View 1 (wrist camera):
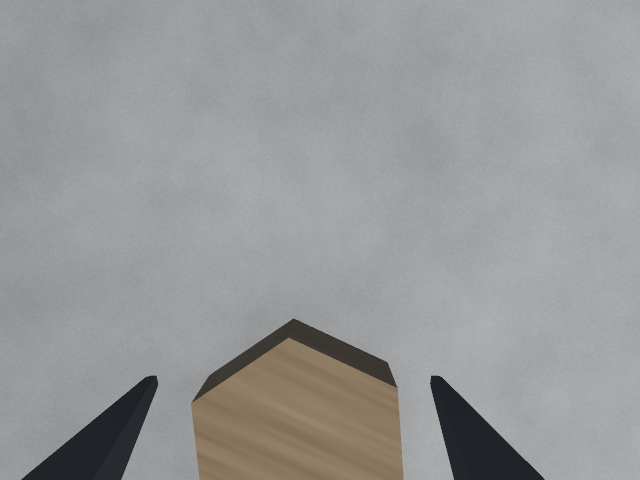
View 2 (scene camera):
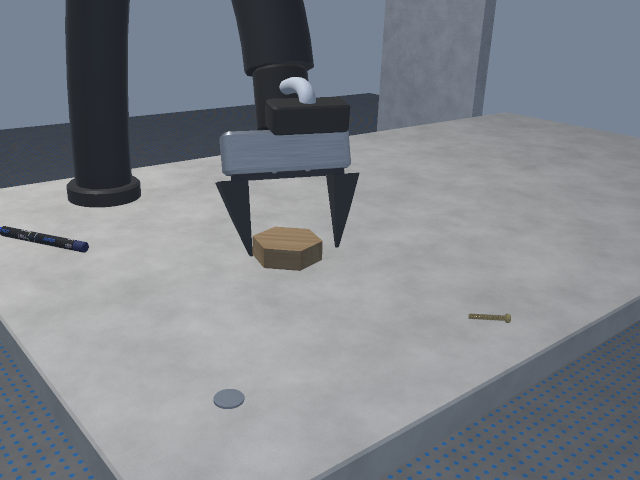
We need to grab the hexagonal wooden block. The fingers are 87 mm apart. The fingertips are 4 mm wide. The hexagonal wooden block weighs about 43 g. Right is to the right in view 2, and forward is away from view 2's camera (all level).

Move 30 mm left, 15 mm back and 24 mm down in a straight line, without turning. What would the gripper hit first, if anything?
The hexagonal wooden block
